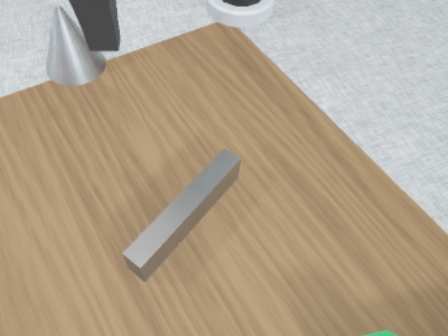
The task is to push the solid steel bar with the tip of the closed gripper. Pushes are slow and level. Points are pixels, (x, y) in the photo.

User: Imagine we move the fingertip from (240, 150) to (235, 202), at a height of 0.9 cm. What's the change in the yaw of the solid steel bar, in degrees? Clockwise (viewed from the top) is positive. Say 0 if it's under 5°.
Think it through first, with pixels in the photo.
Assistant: In the photo, it goes mostly down.
The center of mass is at (186, 211).
The push's line passes right of the center of mass.
Pushing down, right of the center of mass, turns it clockwise.
Answer: 20
